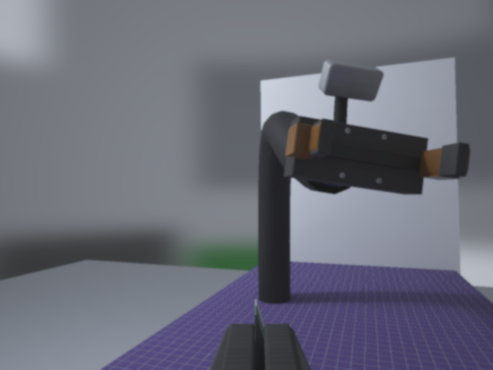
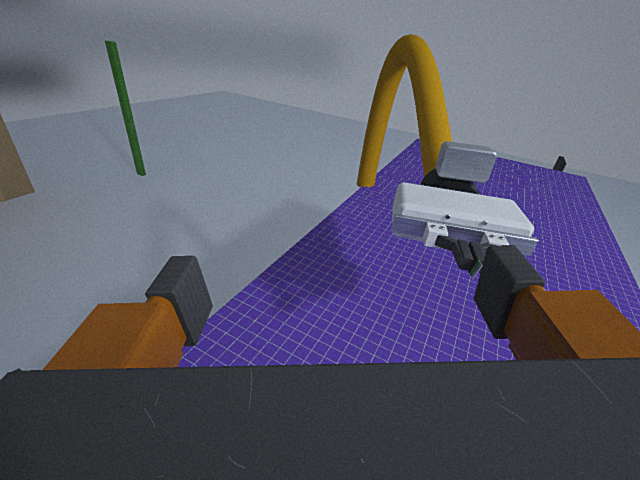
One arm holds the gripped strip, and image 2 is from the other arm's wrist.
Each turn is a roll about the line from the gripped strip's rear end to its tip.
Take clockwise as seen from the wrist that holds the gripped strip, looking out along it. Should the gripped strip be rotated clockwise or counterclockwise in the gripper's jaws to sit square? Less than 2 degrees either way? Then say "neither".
clockwise
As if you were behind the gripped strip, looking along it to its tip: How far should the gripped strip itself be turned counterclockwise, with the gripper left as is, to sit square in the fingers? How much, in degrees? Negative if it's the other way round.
-15
